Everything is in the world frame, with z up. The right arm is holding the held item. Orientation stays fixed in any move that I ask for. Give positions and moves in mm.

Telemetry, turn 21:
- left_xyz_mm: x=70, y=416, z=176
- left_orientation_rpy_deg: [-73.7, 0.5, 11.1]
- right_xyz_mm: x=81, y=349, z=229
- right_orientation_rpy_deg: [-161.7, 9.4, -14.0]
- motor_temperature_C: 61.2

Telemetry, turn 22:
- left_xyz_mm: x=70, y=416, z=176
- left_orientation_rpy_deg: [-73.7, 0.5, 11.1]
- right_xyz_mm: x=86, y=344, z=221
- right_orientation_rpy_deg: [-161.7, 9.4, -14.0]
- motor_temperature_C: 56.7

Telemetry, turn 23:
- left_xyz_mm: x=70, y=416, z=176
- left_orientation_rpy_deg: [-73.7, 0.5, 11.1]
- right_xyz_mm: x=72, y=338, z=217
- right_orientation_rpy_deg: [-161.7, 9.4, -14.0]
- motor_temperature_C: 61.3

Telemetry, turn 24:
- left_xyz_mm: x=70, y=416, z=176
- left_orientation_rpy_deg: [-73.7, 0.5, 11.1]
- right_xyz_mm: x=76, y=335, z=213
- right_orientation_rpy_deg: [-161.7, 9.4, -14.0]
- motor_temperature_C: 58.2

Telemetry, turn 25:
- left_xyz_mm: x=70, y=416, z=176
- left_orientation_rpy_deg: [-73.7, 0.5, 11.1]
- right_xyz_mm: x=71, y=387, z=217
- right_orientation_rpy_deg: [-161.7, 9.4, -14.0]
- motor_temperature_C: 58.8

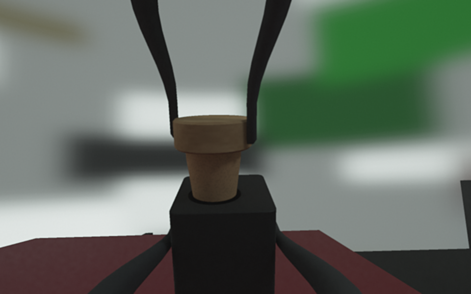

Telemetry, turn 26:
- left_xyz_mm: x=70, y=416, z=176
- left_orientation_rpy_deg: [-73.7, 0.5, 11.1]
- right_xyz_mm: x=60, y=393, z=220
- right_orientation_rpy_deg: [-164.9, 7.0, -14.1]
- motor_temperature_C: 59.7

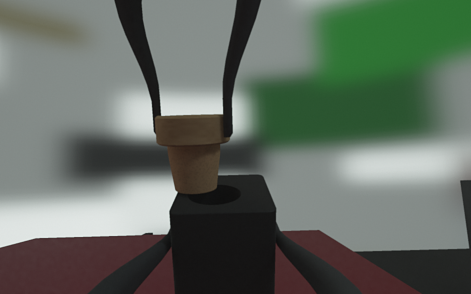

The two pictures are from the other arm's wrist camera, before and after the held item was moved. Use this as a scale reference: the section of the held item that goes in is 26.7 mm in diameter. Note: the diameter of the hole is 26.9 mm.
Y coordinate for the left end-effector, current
416 mm
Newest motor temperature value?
59.7 C
